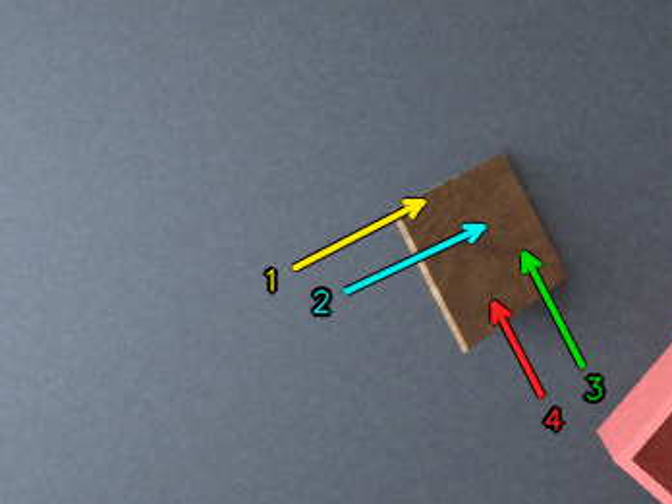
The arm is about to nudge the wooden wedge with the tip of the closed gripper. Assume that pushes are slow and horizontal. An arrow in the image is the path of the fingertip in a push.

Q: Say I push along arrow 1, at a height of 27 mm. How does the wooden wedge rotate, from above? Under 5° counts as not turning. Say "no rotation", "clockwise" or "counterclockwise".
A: clockwise
